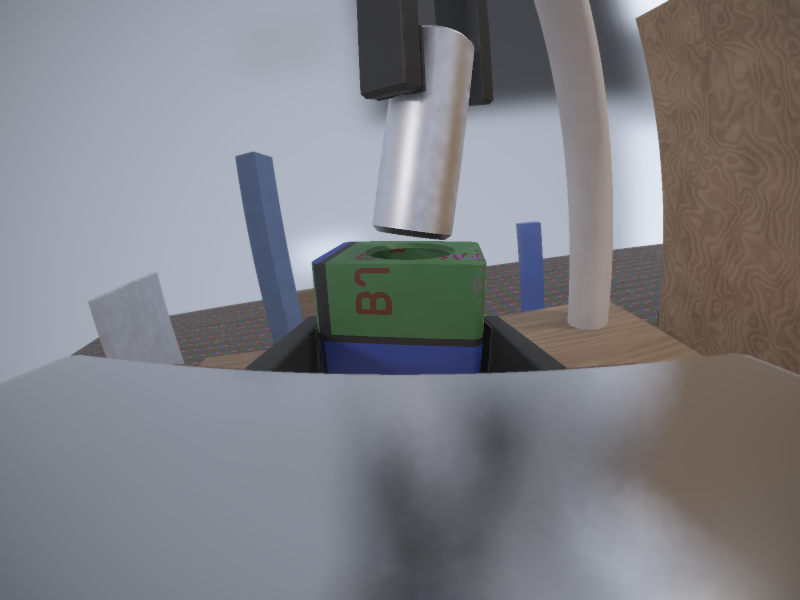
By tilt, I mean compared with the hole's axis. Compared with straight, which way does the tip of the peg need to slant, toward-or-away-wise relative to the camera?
Away from the camera

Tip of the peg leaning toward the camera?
Yes

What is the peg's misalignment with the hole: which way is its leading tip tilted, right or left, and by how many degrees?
Left, 9 degrees

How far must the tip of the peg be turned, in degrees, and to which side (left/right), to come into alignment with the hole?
9 degrees, right

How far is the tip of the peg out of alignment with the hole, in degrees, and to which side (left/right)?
9 degrees, left
